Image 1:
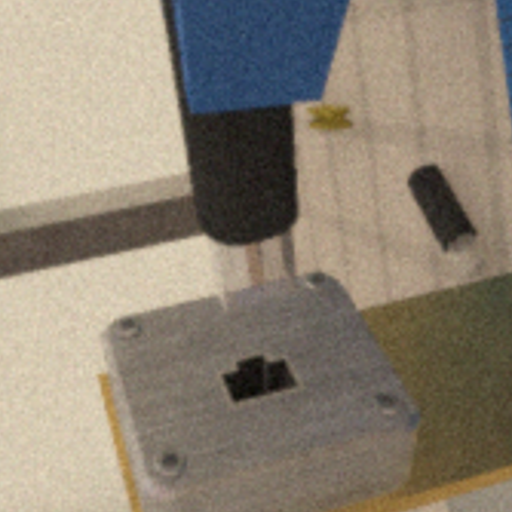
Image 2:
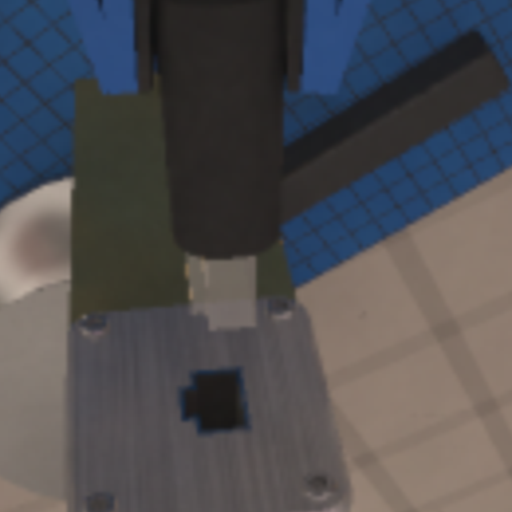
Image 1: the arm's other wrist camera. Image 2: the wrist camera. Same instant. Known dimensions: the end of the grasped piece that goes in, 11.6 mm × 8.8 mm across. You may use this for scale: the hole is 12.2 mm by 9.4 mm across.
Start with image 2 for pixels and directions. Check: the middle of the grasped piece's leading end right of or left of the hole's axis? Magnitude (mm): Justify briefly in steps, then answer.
Leading end at (228, 299), hole at (219, 400)
Gap along the axis ≈ 23.8 mm
Pushed straight in, it lands at (230, 404)
Its miss has a component of 10.6 px right
Scale that way ≈ 6.11 px/mm
Offset = 10.6 / 6.11 = 1.7 mm
Answer: right, 1.7 mm

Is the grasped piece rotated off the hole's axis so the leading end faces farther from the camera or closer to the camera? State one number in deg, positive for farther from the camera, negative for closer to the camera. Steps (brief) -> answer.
Leading end at (228, 299)
30 mm back along its center line: (222, 135)
If it were straight, that would be at (224, 125)
The difference has a component of 9.2 px closer to the camera
At about 4.43 px/mm, that's 9.2 / 4.43 = 2.1 mm
Its tail end leans asin(2.1 / 30) = 4° that way, so its leading end points farther from the camera
Answer: +4
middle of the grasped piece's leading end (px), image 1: (255, 289)
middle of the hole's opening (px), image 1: (259, 380)
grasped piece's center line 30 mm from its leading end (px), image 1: (237, 127)
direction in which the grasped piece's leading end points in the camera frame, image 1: [0.10, 0.74, 0.66]
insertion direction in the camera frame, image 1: [0.03, 0.75, 0.66]
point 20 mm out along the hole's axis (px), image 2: (216, 314)
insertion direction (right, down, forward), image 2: [0.02, 0.72, 0.69]
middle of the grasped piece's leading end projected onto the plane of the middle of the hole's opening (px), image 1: (257, 388)
